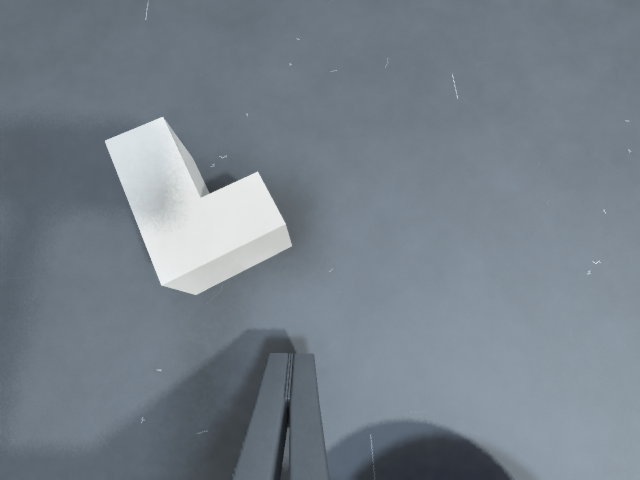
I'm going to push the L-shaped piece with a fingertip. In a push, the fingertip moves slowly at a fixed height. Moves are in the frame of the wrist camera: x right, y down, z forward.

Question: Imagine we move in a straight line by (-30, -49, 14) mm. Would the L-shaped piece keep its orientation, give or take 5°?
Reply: Yes.

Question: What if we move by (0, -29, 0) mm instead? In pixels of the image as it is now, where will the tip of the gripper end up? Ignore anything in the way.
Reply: (292, 300)

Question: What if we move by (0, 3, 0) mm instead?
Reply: (292, 375)
